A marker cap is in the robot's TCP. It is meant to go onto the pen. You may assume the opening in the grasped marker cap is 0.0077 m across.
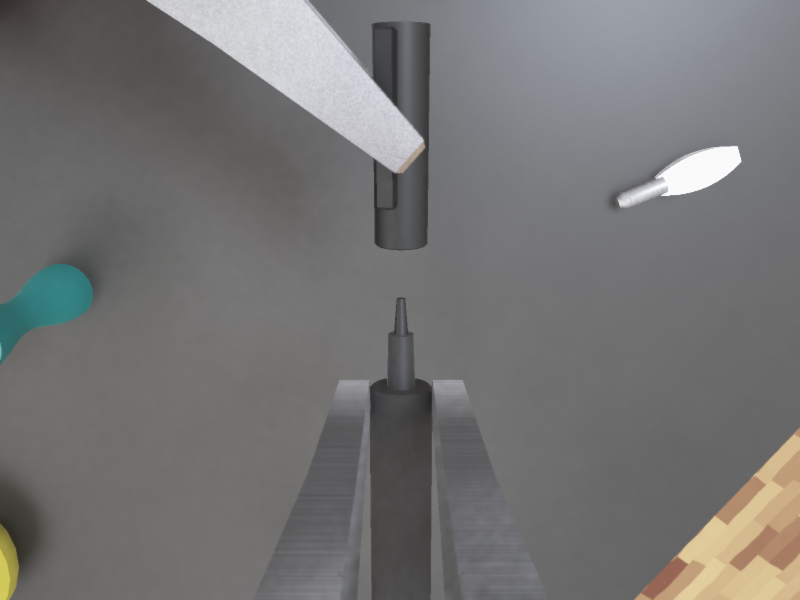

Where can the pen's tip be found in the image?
(401,298)

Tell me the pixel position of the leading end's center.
(401,244)

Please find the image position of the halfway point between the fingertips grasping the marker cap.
(412,153)

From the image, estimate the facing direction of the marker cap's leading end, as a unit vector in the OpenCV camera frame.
[0.00, 0.95, 0.32]

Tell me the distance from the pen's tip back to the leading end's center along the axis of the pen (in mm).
11

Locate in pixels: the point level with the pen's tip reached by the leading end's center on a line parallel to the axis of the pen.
(401,296)

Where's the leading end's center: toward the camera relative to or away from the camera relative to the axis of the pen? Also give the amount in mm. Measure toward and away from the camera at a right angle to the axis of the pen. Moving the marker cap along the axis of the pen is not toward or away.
3 mm away

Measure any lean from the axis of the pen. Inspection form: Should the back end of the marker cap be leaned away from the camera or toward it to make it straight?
The back end should be leaned 8.2° away from the camera.

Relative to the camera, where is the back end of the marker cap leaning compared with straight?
Toward the camera
